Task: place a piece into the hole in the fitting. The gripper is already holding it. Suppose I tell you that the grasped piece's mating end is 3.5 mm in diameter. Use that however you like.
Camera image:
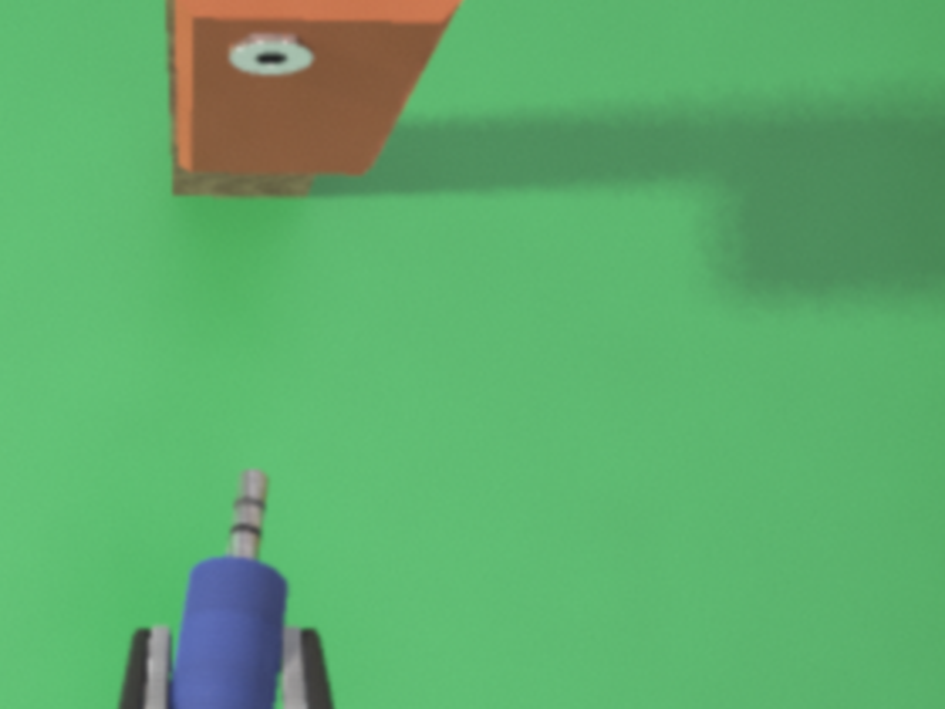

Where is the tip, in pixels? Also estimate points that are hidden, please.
x=254, y=475
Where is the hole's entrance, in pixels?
x=271, y=58
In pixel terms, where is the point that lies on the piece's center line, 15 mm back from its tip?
x=237, y=591
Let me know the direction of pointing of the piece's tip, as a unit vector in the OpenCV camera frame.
[0.13, -0.79, 0.60]
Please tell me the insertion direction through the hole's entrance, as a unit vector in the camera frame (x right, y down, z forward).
[0.00, -1.00, 0.06]
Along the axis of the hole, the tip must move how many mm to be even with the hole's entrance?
48 mm
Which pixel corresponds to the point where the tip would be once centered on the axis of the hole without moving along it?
x=270, y=475
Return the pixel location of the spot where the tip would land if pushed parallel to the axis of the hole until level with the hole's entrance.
x=255, y=55
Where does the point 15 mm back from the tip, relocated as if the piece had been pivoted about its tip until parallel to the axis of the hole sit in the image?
x=253, y=610
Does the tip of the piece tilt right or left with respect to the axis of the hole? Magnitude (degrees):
6 degrees right
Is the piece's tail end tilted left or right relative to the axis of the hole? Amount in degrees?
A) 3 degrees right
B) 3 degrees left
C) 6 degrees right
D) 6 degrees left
D
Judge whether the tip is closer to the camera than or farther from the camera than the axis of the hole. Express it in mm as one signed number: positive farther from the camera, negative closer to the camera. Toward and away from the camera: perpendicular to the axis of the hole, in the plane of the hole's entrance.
-1
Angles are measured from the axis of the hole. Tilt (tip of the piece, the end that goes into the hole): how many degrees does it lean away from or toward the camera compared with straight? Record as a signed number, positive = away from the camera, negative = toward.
34°
